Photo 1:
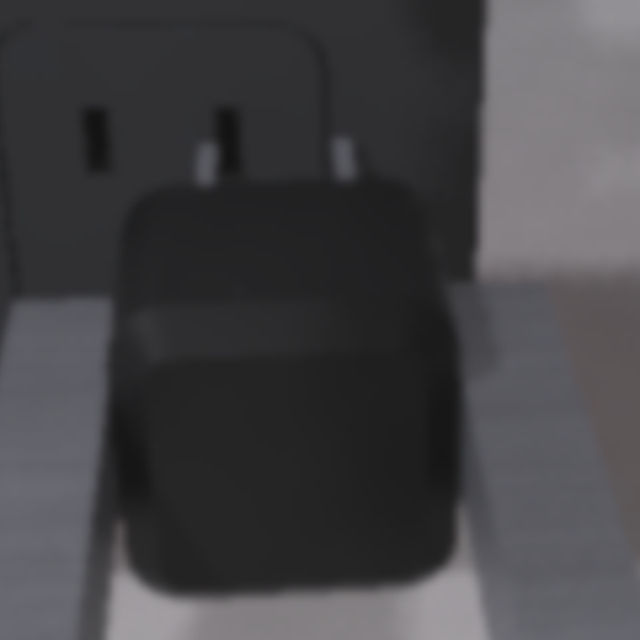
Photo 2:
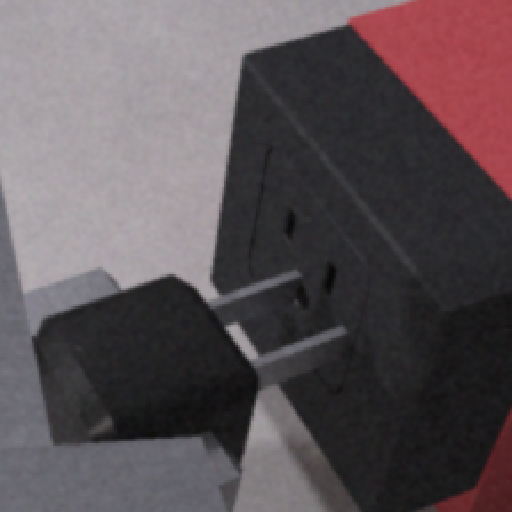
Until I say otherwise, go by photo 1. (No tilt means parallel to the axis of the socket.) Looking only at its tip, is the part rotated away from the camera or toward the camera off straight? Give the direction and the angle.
Away from the camera, 2.1°

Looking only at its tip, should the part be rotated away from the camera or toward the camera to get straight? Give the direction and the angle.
Toward the camera, 2.1°

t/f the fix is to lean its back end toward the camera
false

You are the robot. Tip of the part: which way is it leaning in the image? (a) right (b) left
b

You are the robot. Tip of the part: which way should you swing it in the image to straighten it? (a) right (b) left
a

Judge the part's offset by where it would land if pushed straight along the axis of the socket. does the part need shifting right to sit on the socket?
no

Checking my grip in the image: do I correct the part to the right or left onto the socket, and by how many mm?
Left, 11.2 mm
